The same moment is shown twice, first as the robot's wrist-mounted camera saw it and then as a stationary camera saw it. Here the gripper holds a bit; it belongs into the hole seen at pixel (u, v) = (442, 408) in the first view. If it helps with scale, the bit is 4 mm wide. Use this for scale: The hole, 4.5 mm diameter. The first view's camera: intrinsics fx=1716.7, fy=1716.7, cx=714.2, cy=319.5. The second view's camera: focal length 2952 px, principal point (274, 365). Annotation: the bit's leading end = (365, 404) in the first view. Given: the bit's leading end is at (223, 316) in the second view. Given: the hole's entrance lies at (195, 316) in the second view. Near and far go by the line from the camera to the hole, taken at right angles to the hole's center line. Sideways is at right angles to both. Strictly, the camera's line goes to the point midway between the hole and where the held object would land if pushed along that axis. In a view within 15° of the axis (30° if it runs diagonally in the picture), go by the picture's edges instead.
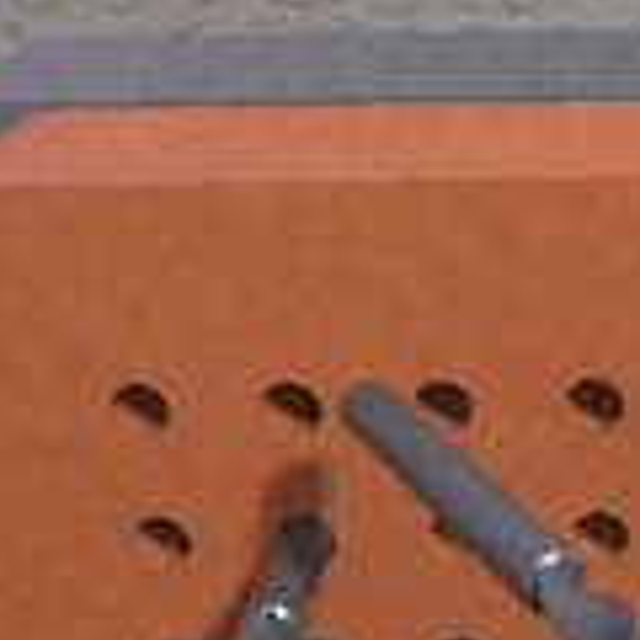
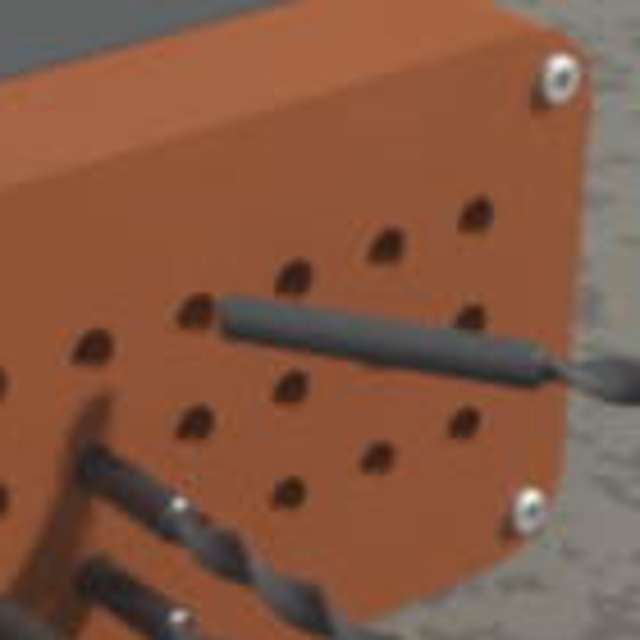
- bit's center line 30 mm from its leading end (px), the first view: (582, 609)
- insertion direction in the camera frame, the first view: [0.00, -0.40, 0.92]
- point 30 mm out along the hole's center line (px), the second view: (429, 452)
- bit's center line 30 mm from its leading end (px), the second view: (576, 374)
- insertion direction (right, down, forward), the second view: [-0.64, -0.37, 0.67]
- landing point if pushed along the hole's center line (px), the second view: (163, 281)
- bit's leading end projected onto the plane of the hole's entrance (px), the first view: (387, 353)
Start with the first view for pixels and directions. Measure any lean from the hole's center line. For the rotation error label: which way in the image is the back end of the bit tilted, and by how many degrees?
Right, 30°
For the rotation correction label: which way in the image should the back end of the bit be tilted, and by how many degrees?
Left, 30°
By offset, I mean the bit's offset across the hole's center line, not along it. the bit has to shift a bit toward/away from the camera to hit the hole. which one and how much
away, 2.7 mm
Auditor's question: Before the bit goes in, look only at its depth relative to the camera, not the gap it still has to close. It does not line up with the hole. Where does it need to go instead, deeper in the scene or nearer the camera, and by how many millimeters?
Deeper in the scene, 2.7 mm
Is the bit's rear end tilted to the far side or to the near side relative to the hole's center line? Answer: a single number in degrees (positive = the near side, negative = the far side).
14
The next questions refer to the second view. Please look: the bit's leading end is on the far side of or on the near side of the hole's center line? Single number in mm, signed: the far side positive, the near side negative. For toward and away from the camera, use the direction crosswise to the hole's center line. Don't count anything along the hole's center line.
-5.6
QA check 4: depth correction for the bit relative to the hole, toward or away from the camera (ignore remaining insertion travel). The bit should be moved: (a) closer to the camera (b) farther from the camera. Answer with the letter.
b
